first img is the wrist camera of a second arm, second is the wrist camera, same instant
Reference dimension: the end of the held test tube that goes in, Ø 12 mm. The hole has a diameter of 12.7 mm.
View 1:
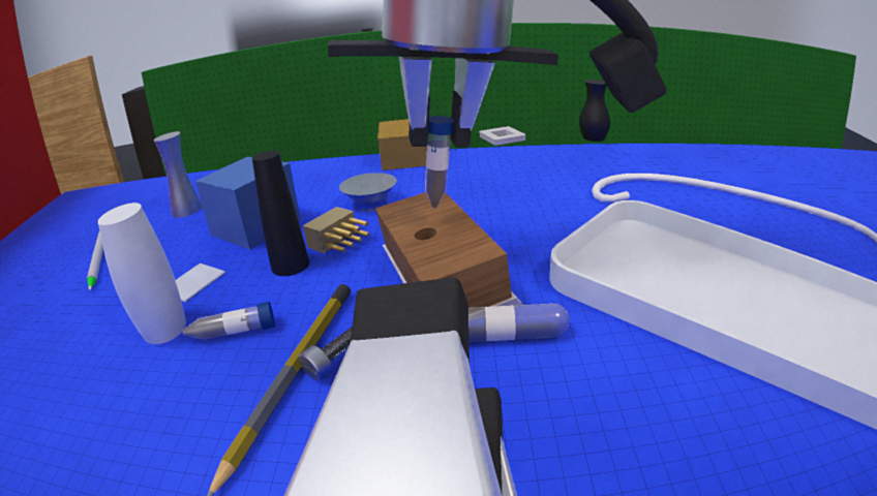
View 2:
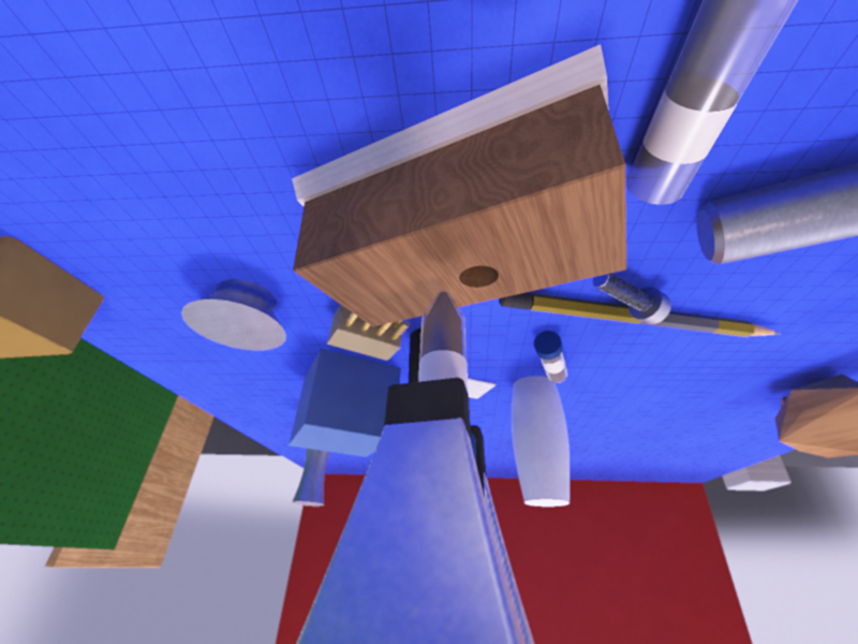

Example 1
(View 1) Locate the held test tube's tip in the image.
(434, 208)
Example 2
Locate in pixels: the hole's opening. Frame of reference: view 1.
(425, 233)
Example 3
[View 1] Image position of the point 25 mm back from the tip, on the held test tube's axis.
(437, 167)
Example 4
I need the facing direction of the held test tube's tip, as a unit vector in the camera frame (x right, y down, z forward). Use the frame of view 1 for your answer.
[-0.06, 0.85, 0.52]
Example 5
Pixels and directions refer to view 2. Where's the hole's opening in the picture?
(478, 277)
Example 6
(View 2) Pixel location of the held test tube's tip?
(443, 292)
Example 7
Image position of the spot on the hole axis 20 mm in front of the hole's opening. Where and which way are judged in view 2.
(483, 333)
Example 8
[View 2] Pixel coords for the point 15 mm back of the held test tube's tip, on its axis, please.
(443, 332)
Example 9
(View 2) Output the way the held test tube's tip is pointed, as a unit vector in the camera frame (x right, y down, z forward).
[0.02, -0.77, 0.63]
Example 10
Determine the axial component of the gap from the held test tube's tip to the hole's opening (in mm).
9.1 mm
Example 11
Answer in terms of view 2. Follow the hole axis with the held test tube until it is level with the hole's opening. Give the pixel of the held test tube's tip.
(442, 267)
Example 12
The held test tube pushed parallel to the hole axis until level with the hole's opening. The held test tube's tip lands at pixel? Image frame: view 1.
(437, 222)
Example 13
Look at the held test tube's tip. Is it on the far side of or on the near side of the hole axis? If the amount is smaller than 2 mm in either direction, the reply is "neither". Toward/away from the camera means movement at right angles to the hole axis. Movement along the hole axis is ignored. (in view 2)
near side
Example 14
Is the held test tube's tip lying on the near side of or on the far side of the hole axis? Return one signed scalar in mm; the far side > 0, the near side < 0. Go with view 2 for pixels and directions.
-6.8
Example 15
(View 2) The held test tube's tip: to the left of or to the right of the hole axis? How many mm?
left, 11.2 mm
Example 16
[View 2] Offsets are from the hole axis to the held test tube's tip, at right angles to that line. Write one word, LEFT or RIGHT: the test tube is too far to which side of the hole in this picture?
LEFT
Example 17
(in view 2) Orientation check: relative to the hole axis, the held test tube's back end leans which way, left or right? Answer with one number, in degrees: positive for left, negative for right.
1
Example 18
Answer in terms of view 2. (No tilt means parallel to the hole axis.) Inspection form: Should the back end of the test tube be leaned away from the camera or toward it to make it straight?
The back end should be leaned 14° away from the camera.
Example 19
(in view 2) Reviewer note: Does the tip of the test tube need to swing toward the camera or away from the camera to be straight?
The tip needs to swing 14° toward the camera.
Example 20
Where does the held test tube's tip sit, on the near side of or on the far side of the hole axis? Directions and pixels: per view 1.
far side
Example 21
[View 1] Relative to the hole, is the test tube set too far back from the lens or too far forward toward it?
Too far back from the lens, 10.4 mm.
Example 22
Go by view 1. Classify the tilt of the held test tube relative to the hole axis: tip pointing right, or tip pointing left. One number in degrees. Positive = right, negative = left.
-14
